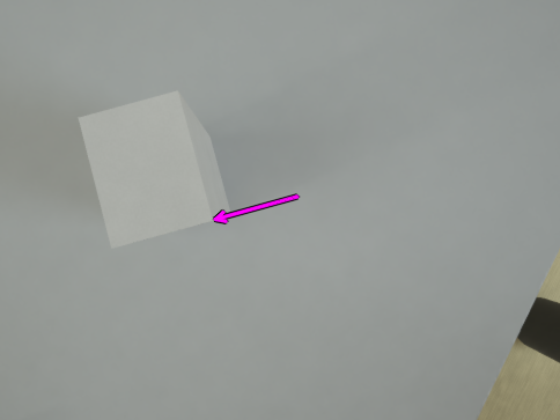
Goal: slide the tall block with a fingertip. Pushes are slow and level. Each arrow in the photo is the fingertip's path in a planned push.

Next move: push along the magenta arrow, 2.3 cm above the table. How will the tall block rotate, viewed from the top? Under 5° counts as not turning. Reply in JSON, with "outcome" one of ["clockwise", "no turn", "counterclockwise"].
{"outcome": "clockwise"}

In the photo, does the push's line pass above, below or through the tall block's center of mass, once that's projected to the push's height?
Below it

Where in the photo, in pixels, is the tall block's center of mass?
(173, 178)

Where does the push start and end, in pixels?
From (296, 196) to (215, 219)
